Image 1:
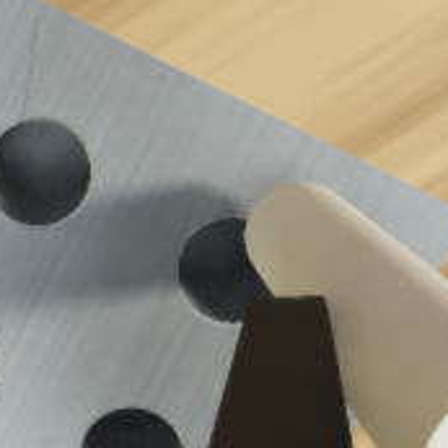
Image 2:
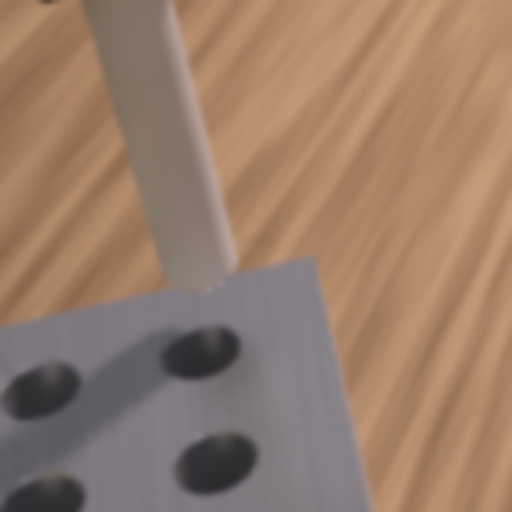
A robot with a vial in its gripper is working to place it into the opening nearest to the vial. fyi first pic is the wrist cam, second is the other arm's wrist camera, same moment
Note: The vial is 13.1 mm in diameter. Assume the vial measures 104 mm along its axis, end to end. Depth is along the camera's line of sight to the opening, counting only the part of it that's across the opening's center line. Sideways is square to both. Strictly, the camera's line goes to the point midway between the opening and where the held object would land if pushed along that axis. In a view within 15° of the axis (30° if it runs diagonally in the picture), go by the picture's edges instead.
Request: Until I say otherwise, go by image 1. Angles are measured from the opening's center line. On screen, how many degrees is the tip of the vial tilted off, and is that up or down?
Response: 2°, up

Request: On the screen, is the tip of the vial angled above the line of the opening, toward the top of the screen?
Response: Yes

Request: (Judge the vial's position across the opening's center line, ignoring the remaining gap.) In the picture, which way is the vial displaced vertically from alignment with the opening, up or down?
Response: Up

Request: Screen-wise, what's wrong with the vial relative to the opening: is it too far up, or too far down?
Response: It's too far up on the screen.

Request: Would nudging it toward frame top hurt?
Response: Yes

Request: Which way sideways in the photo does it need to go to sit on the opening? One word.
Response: left

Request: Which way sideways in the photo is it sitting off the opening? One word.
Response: right

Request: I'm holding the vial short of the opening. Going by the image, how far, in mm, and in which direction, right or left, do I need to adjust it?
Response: 6.8 mm, left
